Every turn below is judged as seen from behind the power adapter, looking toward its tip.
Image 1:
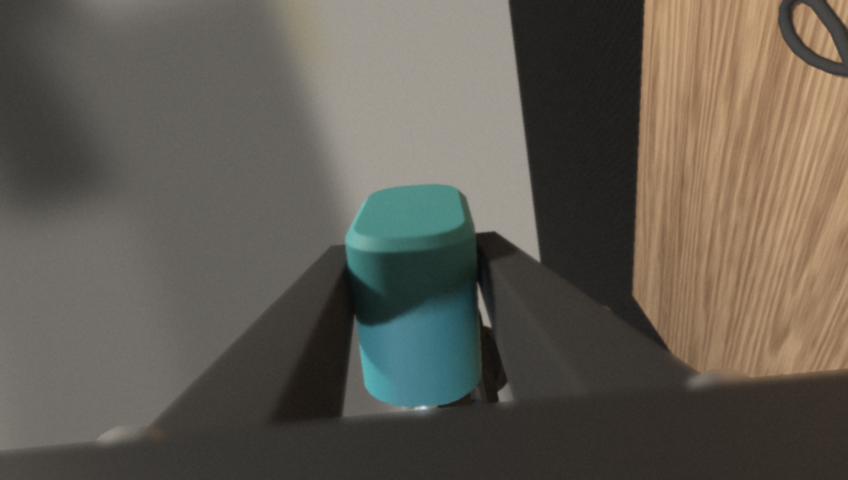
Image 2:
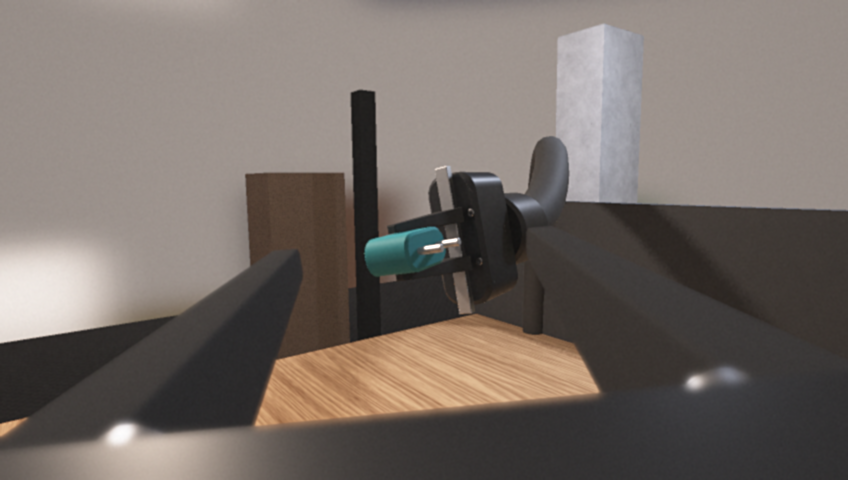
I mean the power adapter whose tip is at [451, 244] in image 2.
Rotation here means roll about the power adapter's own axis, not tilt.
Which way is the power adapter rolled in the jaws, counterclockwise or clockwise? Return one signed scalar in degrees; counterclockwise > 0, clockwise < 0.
-3
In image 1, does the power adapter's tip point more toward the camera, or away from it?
away
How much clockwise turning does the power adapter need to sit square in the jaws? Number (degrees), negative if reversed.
-3
